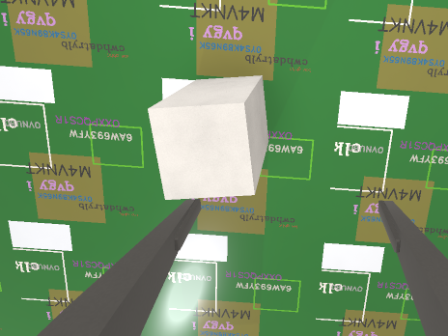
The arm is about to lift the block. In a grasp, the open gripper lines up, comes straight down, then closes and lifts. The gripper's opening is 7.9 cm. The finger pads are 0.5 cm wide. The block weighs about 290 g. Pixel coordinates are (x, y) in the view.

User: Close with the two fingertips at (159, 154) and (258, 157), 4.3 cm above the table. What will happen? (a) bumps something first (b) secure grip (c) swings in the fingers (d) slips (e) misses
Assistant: a
